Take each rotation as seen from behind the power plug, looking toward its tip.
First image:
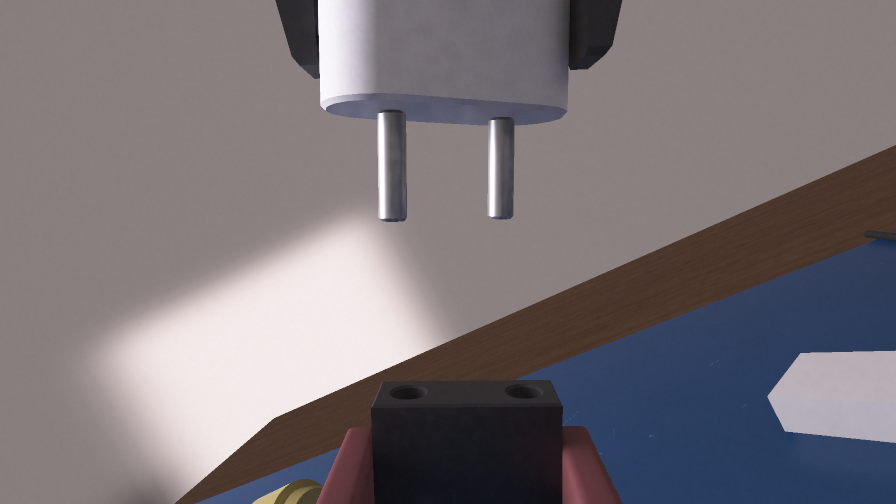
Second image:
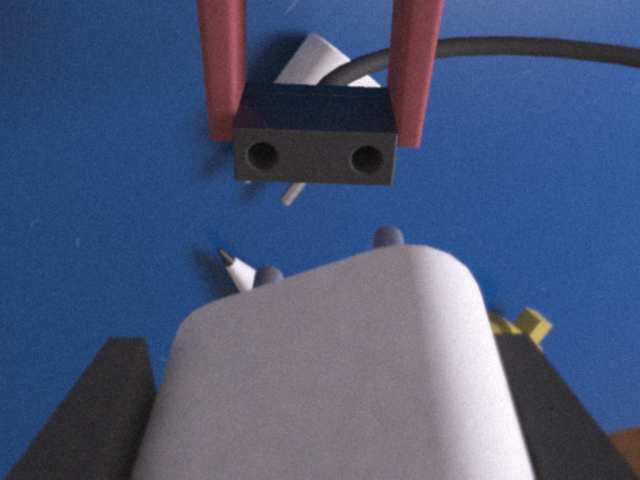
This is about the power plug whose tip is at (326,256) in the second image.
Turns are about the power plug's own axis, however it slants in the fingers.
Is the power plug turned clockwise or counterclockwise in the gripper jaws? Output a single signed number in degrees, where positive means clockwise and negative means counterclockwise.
-22
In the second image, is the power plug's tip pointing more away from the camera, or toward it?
Away
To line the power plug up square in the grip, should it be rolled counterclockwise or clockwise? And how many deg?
Clockwise, 22°
